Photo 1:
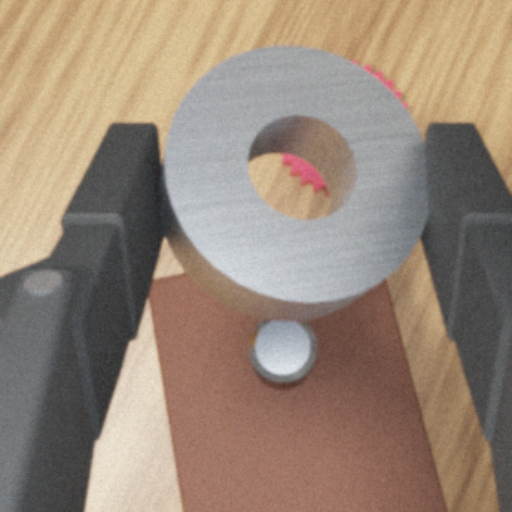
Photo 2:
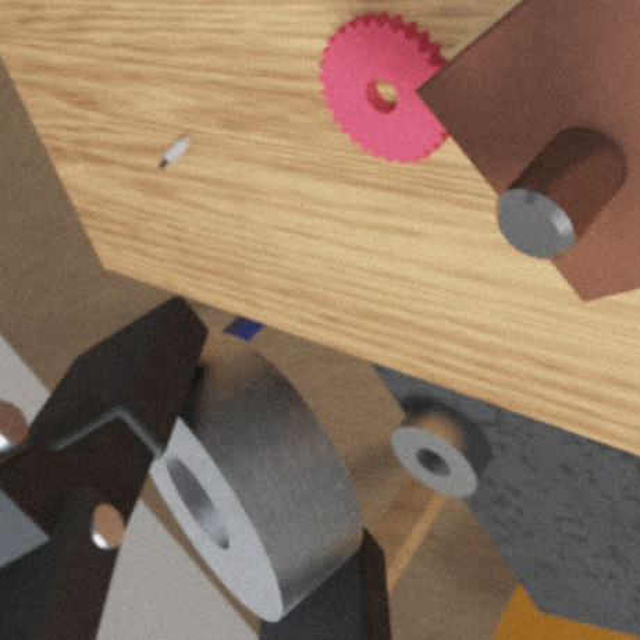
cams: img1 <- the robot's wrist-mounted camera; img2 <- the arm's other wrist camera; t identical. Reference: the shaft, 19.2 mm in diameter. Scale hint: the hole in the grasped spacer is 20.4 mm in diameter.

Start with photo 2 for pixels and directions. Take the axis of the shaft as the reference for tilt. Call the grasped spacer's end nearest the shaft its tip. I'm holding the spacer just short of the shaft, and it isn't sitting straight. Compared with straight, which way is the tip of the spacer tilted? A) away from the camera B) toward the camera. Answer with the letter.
A

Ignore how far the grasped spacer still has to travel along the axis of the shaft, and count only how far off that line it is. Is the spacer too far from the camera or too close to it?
Too far from the camera, by 17.3 mm.

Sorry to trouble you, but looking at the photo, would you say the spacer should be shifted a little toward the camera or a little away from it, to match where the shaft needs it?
toward

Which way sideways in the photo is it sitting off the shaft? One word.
left

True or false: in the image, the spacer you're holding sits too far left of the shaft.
True

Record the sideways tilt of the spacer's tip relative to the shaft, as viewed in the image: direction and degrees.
Right, 11°

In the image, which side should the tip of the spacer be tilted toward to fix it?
Left

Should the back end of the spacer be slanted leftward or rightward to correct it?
It should be slanted rightward.
